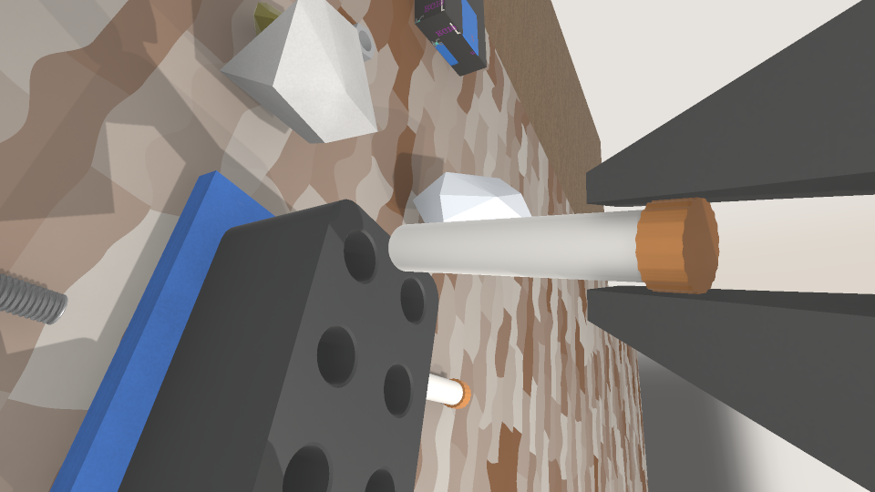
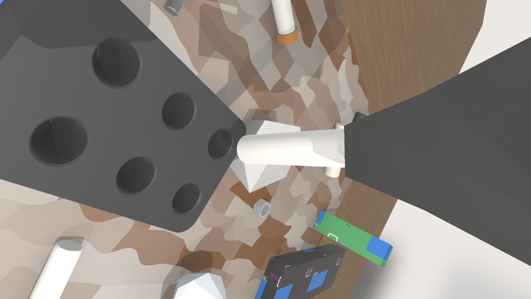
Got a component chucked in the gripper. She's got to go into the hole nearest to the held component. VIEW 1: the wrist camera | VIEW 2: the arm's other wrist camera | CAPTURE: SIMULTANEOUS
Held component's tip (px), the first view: (405, 247)
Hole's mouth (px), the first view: (362, 255)
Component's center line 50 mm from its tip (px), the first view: (557, 246)
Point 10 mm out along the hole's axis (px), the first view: (389, 250)
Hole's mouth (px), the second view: (221, 144)
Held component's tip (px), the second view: (246, 149)
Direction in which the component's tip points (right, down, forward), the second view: [-0.68, 0.01, 0.73]
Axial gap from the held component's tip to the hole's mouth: 17.3 mm
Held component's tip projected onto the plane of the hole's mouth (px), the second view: (221, 138)
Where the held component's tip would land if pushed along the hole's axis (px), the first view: (355, 256)

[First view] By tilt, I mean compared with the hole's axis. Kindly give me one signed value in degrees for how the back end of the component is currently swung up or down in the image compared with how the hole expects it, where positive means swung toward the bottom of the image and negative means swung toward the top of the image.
+6°

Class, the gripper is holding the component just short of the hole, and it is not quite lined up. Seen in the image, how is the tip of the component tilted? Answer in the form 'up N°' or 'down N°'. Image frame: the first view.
up 6°

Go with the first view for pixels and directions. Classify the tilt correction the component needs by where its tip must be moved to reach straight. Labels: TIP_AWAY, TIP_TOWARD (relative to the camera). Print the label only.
TIP_TOWARD

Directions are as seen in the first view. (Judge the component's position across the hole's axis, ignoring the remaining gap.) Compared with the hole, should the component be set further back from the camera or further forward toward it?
Further back

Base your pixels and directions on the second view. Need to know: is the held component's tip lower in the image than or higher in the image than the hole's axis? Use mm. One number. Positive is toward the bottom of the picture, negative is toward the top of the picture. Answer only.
-2.9
